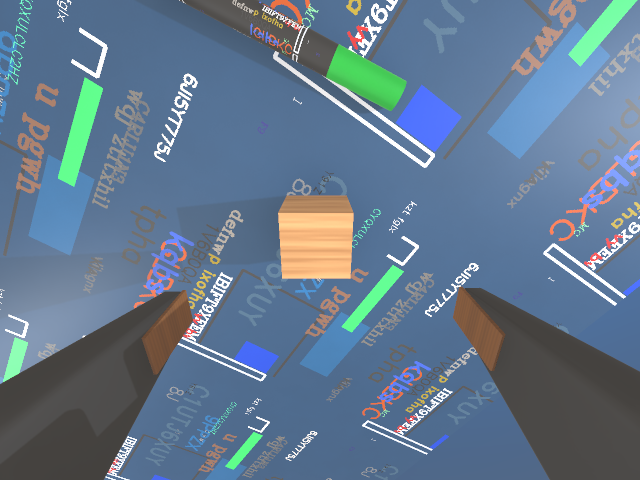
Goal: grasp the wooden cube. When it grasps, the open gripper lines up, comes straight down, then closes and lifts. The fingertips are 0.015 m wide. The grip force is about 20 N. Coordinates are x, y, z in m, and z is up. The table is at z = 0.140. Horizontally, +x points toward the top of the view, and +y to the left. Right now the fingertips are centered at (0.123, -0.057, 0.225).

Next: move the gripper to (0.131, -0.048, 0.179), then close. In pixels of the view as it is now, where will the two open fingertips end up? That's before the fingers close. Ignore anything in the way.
(209, 243) and (403, 240)

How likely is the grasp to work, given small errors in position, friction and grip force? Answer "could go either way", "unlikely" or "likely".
could go either way

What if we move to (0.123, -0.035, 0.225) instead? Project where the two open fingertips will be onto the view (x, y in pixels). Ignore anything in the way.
(137, 305) and (402, 302)

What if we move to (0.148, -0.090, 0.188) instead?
(281, 217) and (497, 214)

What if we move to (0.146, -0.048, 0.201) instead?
(184, 231) and (421, 228)

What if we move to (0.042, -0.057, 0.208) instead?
(228, 404) and (414, 402)
